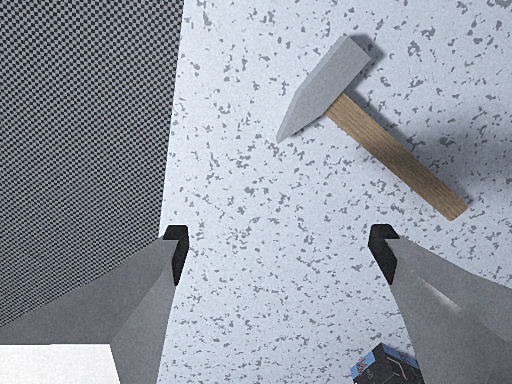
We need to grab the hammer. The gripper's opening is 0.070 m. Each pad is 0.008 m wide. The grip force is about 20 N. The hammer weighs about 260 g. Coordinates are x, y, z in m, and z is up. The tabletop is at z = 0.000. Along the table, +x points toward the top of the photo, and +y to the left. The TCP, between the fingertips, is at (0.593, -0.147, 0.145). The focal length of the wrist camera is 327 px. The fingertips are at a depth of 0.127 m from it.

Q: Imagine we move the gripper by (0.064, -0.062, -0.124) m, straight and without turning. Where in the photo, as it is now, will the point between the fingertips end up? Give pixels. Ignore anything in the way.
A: (363, 46)

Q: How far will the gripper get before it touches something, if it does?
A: All the way
